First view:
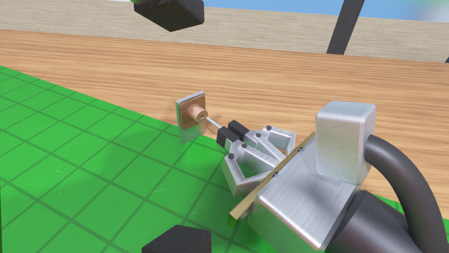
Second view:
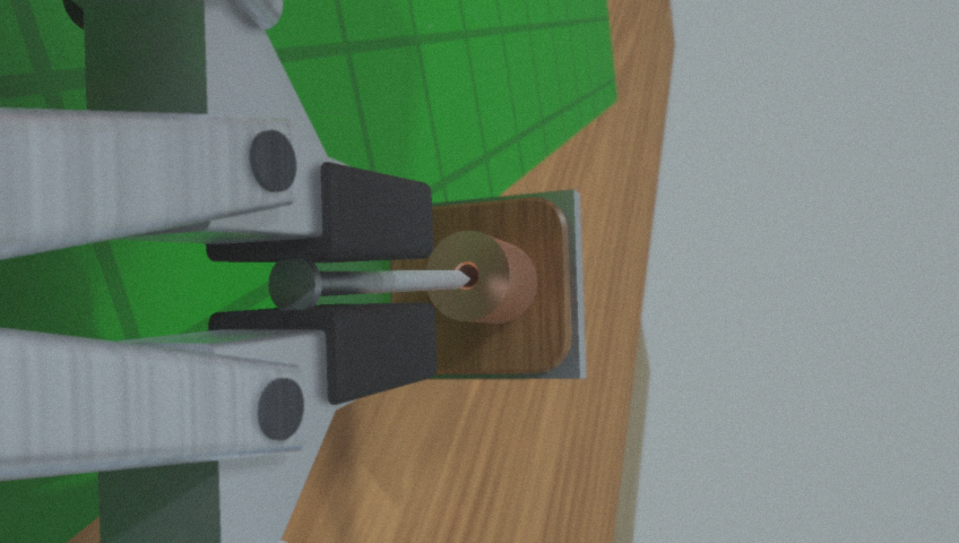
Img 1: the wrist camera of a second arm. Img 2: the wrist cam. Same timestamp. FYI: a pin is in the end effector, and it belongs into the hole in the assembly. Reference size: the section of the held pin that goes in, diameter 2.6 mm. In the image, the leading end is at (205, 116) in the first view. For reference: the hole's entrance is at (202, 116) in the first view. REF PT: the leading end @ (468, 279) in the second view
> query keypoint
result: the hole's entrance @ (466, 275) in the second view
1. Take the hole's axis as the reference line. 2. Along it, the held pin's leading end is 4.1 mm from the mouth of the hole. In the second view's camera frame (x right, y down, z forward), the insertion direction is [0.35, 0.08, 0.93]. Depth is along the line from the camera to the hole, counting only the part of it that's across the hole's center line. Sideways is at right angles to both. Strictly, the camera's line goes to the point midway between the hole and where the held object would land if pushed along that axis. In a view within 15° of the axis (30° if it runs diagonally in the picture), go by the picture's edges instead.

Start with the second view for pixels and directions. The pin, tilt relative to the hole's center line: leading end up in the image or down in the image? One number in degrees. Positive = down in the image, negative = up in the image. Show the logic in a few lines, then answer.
Leading end at (468, 279)
30 mm back along its center line: (345, 283)
If it were straight, that would be at (363, 256)
The difference has a component of 30.2 px down in the image
At about 9.46 px/mm, that's 30.2 / 9.46 = 3.2 mm
Its tail end leans asin(3.2 / 30) = 6° that way, so its leading end points up in the image
Final answer: -6

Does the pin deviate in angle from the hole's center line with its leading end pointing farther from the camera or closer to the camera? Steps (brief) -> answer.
Leading end at (468, 279)
30 mm back along its center line: (345, 283)
If it were straight, that would be at (363, 256)
The difference has a component of 12.4 px farther from the camera
At about 8.21 px/mm, that's 12.4 / 8.21 = 1.5 mm
Its tail end leans asin(1.5 / 30) = 3° that way, so its leading end points closer to the camera
Final answer: Closer

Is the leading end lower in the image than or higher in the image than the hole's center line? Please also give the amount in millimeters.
Lower, 0.4 mm

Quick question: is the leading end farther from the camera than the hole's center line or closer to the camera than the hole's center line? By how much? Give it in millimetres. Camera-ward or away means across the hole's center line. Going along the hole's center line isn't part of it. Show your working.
The second view: leading end at (468, 279), hole at (466, 275)
The first view: leading end at (205, 116), hole at (202, 116)
Let g be the gap along the axis, d the offset away from the second view's camera, and s the offset downward in the second view
s ≈ 0.4 mm
In the second view it looks -0.4 mm out along the axis: 0.38 g + 0.92 d = -0.4
In the first view it looks 2.5 mm out along the axis: 0.77 g + 0.39 d + 0.51 s = 2.5
Solving: g = 4.0 mm, d = -2.1 mm
Final answer: Closer, 2.1 mm
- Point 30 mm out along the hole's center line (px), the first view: (223, 133)
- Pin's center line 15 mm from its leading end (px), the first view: (217, 125)
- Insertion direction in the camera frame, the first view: [-0.66, -0.50, 0.57]
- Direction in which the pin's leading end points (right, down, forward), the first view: [-0.72, -0.52, 0.47]
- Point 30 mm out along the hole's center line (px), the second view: (365, 252)
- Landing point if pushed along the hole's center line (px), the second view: (479, 281)
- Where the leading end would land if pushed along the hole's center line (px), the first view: (203, 114)
